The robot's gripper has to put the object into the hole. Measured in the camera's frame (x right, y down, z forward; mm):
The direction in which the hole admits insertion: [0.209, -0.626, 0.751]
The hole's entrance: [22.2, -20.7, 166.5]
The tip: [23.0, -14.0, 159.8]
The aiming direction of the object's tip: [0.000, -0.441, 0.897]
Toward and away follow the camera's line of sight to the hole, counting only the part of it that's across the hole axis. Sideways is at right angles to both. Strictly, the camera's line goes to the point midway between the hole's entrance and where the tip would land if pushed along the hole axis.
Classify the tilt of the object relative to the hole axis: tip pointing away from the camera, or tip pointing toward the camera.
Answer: Away
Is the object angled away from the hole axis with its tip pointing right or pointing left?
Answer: Left
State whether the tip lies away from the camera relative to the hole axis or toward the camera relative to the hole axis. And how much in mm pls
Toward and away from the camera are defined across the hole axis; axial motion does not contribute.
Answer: Away, 1 mm
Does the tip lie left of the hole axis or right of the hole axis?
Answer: Right
